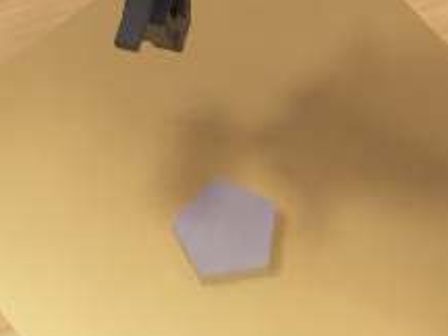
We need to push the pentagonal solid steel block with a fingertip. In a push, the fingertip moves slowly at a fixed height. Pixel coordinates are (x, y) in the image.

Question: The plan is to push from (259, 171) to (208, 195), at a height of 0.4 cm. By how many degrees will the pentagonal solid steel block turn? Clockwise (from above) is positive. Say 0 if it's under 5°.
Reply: -29
